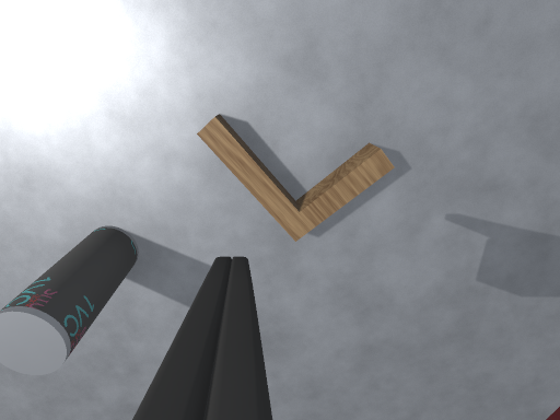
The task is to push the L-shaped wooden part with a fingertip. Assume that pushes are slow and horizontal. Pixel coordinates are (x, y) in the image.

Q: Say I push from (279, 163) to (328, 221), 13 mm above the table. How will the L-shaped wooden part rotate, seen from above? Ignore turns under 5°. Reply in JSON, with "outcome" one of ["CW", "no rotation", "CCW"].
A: {"outcome": "no rotation"}
